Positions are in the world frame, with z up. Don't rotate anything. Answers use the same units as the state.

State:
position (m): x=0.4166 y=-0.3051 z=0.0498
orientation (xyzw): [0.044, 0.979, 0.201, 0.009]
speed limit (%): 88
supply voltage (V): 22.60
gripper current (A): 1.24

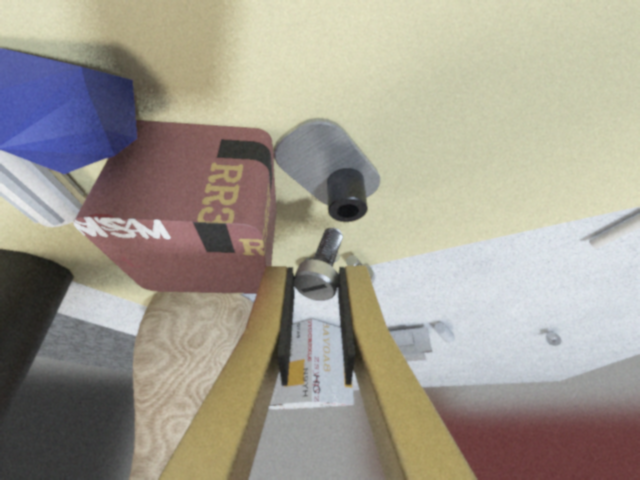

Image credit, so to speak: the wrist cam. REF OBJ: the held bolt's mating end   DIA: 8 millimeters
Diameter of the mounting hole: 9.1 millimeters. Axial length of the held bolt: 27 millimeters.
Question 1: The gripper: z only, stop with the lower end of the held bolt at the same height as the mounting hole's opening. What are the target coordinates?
x=0.4166 y=-0.3051 z=0.0406
